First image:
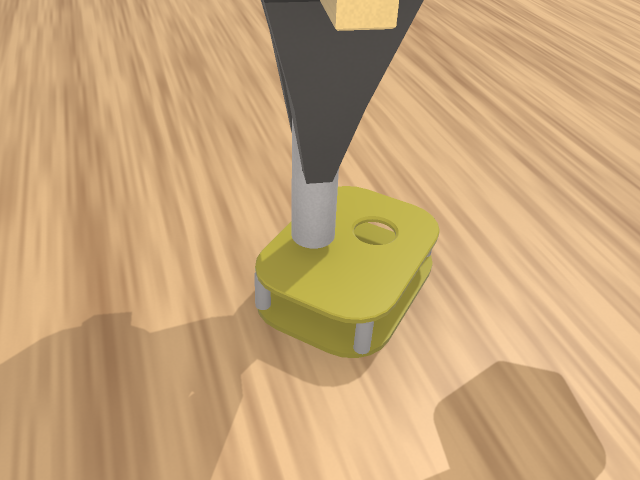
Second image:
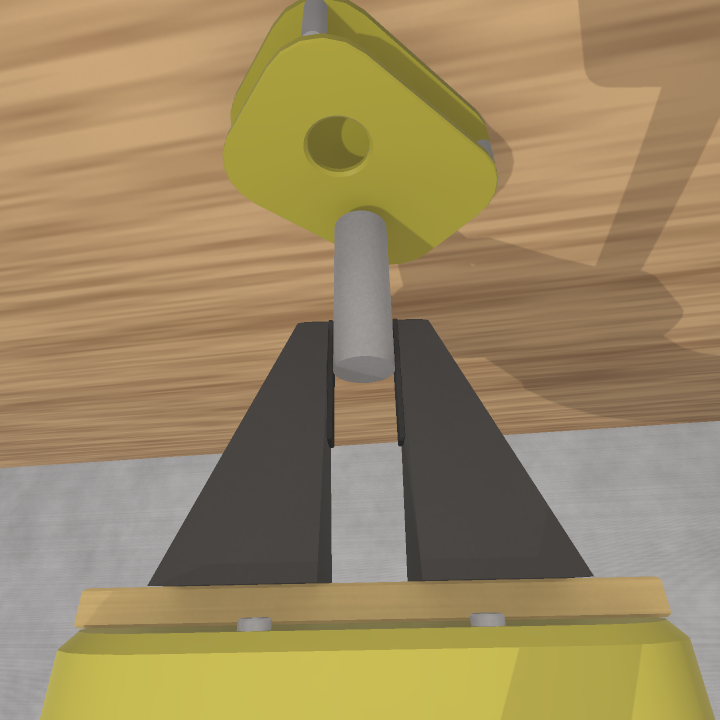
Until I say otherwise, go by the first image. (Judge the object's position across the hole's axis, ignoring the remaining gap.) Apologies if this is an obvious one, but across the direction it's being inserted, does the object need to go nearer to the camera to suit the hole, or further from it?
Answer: further

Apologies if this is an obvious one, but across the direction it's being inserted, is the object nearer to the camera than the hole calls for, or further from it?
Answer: nearer

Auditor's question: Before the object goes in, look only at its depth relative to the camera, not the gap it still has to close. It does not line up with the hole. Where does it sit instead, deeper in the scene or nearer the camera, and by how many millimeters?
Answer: Nearer the camera, 10 mm

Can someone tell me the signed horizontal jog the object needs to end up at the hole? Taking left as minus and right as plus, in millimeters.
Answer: +20 mm
